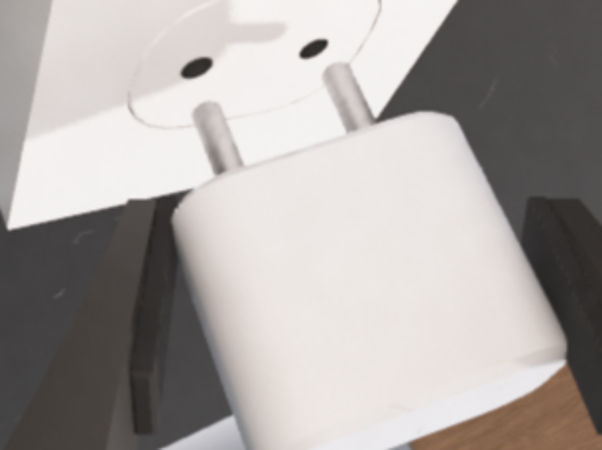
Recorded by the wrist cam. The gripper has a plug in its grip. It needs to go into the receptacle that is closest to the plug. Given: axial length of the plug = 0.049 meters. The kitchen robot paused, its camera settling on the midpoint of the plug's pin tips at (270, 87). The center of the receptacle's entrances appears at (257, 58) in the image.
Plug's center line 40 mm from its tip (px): (385, 355)
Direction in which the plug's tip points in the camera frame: [-0.34, -0.85, 0.40]
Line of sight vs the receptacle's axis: 60.3 deg
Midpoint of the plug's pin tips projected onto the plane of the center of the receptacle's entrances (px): (252, 53)

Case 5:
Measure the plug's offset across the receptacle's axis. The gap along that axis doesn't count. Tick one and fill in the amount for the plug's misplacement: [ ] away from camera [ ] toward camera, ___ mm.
Toward camera, 1.7 mm

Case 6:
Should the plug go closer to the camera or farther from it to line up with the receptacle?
Farther

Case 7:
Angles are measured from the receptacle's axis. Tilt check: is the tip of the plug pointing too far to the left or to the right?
right

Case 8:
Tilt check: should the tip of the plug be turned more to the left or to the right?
left

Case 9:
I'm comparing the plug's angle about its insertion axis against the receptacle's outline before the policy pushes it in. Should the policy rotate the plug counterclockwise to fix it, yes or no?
No.

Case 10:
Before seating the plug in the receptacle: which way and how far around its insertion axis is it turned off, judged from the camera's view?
counterclockwise 17.5°
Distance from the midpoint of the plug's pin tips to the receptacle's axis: 1.7 mm
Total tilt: 3.4 deg
